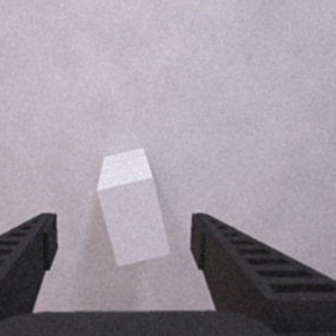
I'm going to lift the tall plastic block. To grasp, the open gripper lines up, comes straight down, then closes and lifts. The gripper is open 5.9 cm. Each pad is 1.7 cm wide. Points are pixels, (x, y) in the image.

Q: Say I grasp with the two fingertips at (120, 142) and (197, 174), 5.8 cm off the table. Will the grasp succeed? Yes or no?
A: No
